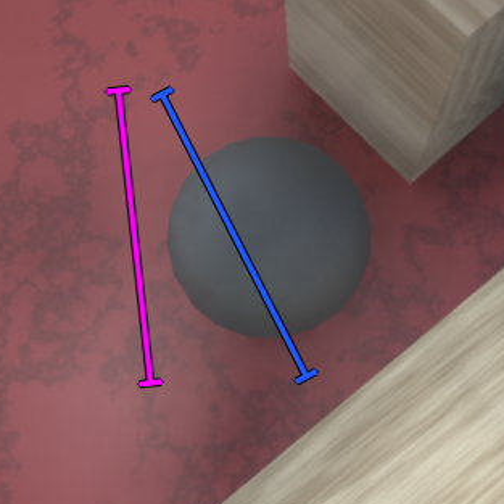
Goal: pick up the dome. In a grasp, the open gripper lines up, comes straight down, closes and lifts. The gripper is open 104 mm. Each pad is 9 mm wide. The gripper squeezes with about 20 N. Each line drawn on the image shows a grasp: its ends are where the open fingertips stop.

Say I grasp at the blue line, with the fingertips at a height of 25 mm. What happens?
It slips out of the fingers as they lift.
